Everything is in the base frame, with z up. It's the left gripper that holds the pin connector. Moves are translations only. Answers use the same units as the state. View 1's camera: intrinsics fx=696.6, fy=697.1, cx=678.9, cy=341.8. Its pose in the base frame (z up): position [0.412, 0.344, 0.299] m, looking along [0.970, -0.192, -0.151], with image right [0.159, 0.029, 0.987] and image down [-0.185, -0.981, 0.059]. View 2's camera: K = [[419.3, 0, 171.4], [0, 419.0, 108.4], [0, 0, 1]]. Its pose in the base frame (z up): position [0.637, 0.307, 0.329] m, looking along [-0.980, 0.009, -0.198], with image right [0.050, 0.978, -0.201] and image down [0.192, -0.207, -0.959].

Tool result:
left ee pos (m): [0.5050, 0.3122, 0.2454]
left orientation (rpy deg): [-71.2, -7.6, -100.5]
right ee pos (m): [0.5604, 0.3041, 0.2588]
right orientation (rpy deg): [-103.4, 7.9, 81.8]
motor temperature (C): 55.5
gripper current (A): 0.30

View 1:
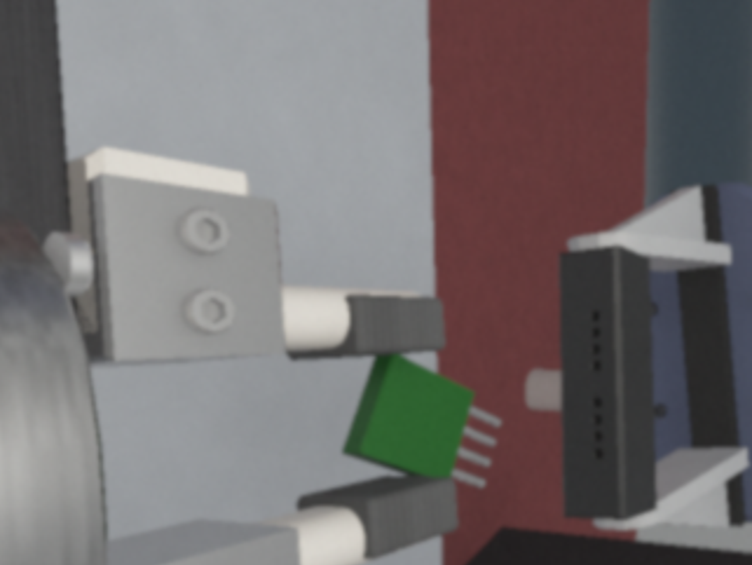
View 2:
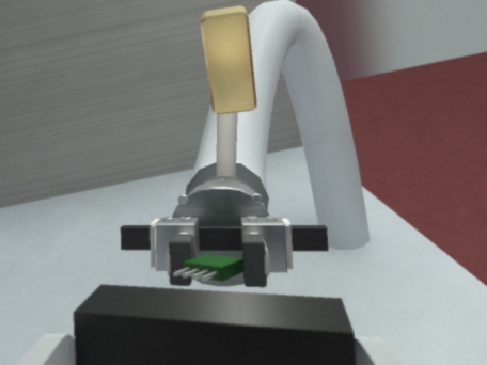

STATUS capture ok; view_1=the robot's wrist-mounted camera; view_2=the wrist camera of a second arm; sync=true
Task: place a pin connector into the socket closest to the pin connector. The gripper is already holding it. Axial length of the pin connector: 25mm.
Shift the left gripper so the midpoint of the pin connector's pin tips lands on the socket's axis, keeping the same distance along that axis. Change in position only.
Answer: [0.0000, 0.0034, 0.0032]

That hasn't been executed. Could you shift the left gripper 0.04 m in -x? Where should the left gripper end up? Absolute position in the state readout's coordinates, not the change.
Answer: [0.4650, 0.3122, 0.2454]
